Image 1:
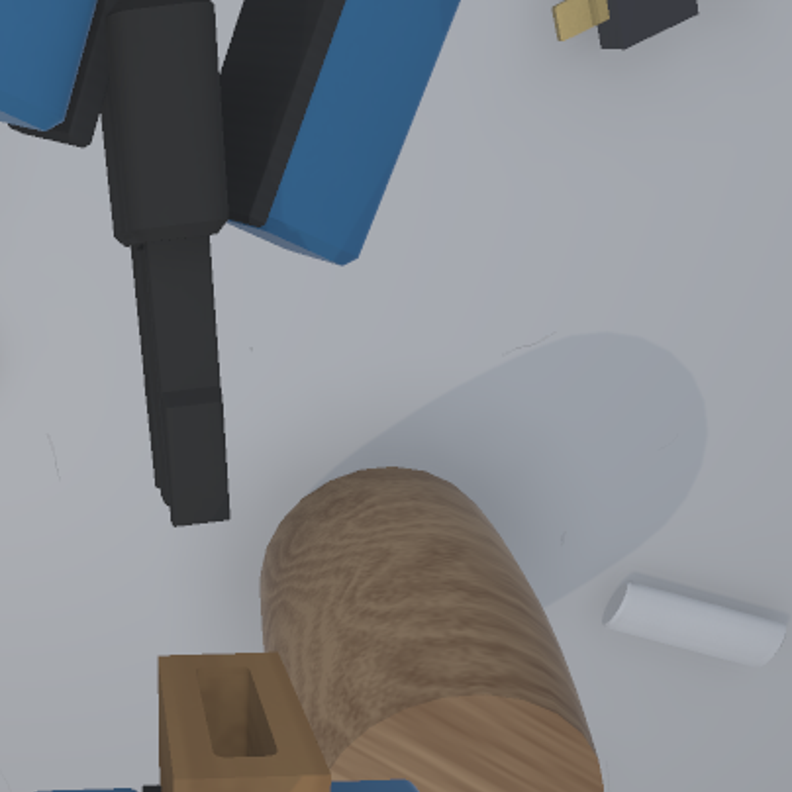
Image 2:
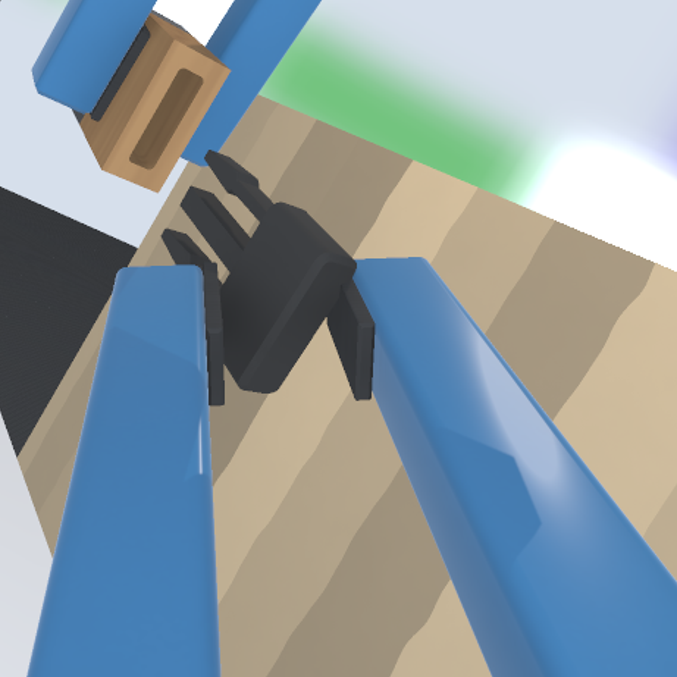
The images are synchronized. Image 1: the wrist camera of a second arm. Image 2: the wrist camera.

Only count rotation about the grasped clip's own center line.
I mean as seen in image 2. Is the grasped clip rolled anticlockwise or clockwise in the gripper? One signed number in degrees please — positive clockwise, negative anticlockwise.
+32.3

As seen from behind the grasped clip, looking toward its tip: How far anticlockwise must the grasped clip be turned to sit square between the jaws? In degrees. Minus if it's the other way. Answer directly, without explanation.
+32.3
